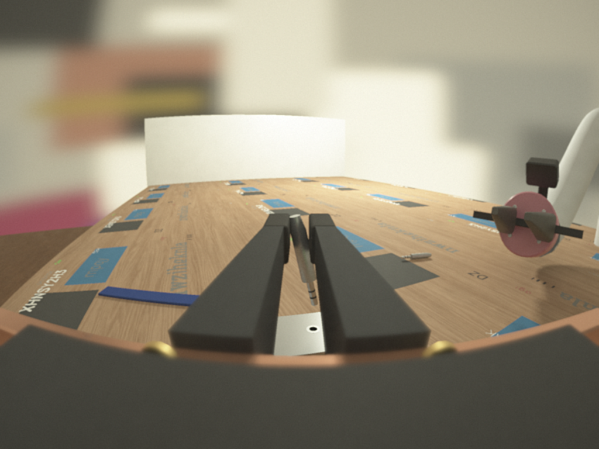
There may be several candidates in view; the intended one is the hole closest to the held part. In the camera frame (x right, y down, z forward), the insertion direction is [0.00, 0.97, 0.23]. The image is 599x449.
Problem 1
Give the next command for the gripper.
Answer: Tilt the held part's upper end 12.3° right, pivoting on its lower end. Shift the held part 1 mm left and 2 mm closer to the camera. Then slide it straight in.
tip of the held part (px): (314, 304)
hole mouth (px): (313, 329)
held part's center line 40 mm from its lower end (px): (297, 227)
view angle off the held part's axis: 61.0°
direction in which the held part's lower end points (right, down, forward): [0.21, 0.95, 0.22]
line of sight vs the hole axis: 55.9°
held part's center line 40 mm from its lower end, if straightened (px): (316, 225)
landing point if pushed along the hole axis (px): (314, 326)
